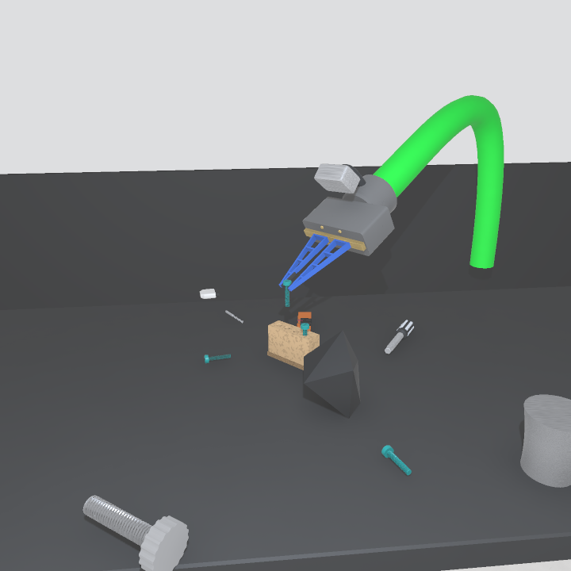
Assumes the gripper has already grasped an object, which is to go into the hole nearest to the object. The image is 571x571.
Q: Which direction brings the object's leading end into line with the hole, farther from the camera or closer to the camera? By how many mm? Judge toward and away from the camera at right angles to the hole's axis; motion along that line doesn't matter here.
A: Can't tell exactly from this view: probably between 8 mm closer and 6 mm farther. I'd look again from closer, or from another side.

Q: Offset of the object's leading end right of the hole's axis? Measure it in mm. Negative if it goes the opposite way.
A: 0
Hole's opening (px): (287, 328)
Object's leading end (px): (287, 306)
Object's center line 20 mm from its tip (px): (287, 291)
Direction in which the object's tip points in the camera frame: [0.01, 0.94, 0.34]
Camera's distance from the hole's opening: 64.6 cm
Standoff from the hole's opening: 32 mm
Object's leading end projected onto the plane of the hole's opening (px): (287, 328)
